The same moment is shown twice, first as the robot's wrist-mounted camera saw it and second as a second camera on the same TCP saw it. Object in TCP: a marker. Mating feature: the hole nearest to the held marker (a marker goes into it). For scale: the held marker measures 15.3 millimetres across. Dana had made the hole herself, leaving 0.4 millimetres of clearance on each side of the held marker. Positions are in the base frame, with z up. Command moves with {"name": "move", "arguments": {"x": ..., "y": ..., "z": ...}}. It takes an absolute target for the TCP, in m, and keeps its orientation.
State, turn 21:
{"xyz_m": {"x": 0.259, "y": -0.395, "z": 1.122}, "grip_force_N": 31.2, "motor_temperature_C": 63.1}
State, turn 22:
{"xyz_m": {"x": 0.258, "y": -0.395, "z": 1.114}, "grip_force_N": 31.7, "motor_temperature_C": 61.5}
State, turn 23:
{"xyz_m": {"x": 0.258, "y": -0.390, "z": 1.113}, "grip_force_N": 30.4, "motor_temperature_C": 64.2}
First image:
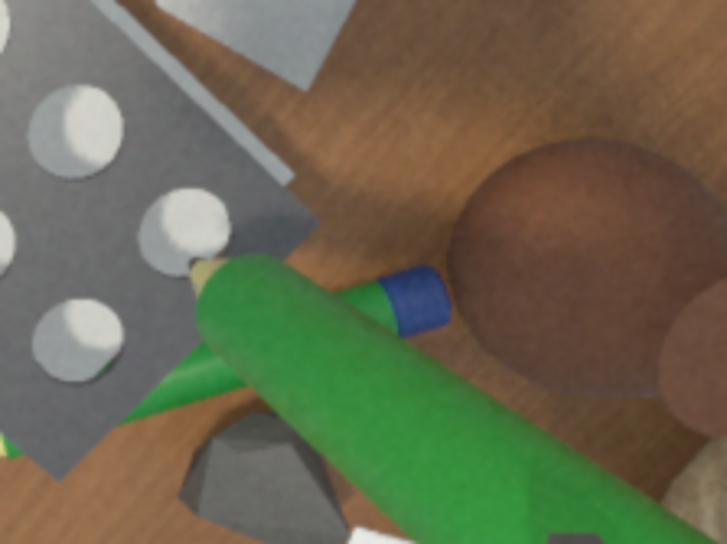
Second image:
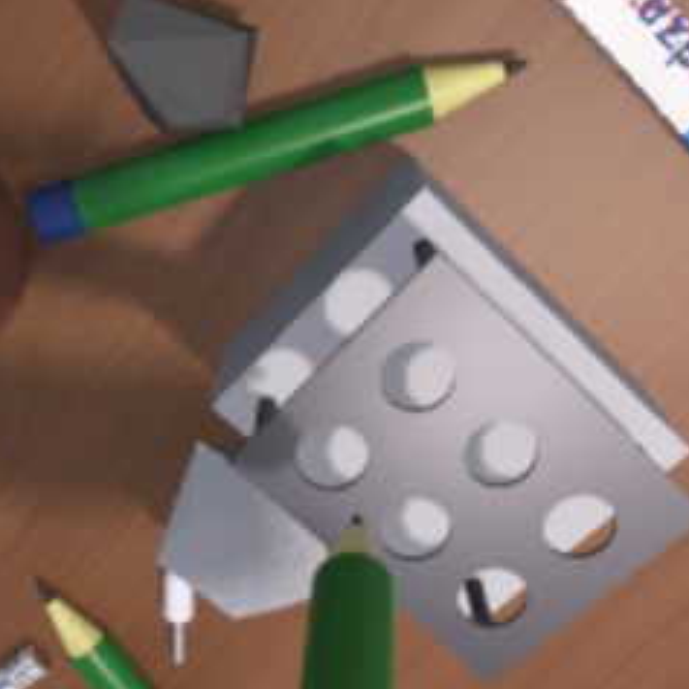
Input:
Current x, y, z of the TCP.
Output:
{"x": 0.258, "y": -0.390, "z": 1.113}

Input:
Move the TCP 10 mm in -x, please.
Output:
{"name": "move", "arguments": {"x": 0.248, "y": -0.390, "z": 1.113}}
